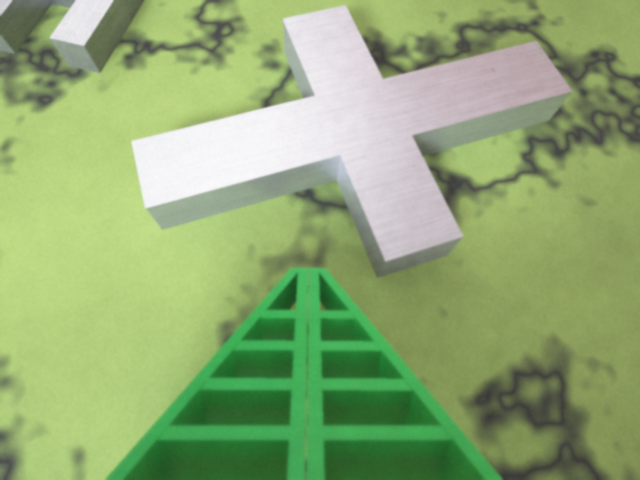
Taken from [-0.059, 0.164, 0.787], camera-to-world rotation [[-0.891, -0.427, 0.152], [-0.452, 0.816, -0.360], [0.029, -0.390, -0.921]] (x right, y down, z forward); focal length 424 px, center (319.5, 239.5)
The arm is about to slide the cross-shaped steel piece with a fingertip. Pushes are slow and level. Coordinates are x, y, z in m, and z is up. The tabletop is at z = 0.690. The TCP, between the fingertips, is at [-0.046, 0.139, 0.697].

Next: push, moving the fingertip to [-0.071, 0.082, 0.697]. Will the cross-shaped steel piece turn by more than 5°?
Yes

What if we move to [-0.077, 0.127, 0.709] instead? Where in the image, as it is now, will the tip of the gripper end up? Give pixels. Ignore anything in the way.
[476, 279]
